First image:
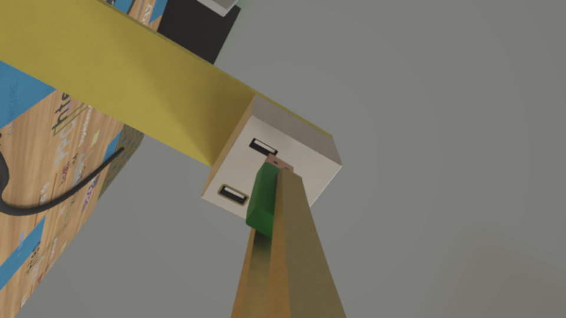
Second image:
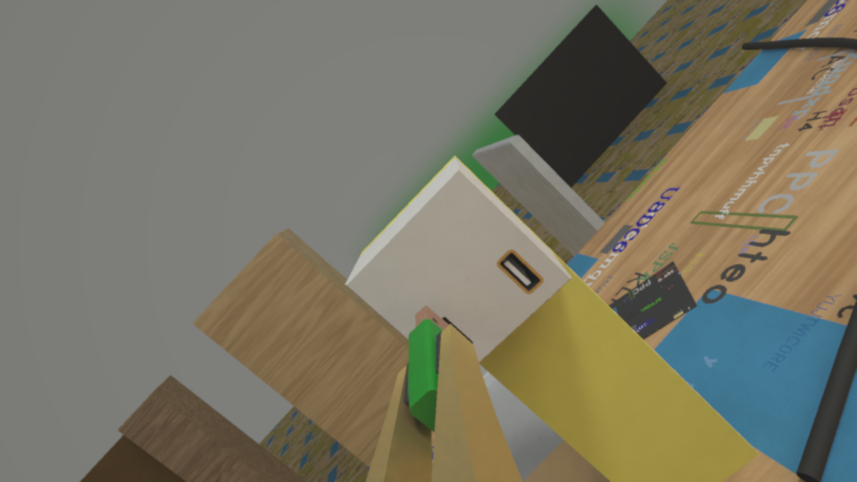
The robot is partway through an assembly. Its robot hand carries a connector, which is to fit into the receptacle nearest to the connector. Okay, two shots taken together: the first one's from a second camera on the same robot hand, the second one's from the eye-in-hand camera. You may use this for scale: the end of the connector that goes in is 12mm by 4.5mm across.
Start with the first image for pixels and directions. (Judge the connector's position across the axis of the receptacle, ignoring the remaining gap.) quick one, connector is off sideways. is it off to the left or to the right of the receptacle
to the right
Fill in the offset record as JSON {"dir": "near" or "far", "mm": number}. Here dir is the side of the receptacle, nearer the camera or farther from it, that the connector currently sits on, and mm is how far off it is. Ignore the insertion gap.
{"dir": "far", "mm": 4}
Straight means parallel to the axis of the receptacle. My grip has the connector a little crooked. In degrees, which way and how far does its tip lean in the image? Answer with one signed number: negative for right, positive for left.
-4°
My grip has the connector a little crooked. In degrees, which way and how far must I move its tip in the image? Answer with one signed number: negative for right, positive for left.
4°
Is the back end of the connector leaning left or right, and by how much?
Left, 4°
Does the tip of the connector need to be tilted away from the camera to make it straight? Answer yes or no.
no
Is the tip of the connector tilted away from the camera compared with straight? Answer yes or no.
yes
